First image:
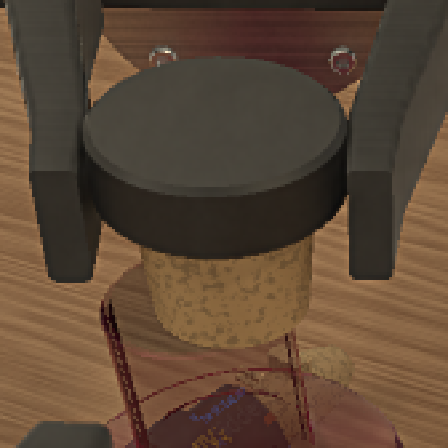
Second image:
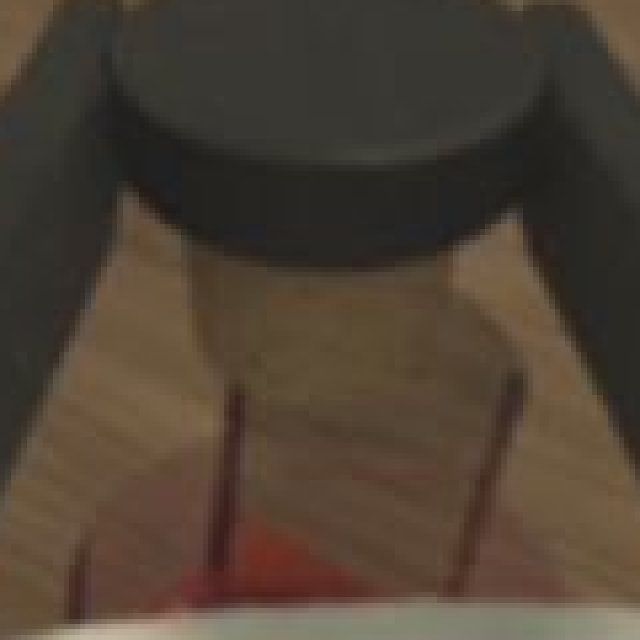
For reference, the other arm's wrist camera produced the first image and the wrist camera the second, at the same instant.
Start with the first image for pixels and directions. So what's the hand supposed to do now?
Swing the held component's rear end 5° left, pivoting on its bottom. Shift the held component 0.0060 m left and 0.0040 m farther from the camera. Then guide it straight in.

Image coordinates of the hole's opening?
(193, 298)

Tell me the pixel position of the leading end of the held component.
(232, 300)

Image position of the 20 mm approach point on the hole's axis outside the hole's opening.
(169, 192)

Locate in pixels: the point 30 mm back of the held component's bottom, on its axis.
(216, 133)

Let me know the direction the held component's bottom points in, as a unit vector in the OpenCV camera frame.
[-0.05, 0.72, 0.70]

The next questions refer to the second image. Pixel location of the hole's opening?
(381, 355)

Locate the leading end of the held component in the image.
(315, 322)

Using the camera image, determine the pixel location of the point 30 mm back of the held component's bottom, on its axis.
(328, 58)

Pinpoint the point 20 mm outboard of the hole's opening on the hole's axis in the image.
(414, 190)

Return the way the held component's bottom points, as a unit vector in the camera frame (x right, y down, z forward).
[-0.02, 0.87, 0.49]

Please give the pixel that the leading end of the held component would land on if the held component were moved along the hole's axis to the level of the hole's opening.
(314, 331)

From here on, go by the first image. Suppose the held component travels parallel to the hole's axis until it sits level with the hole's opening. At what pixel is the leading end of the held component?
(234, 306)
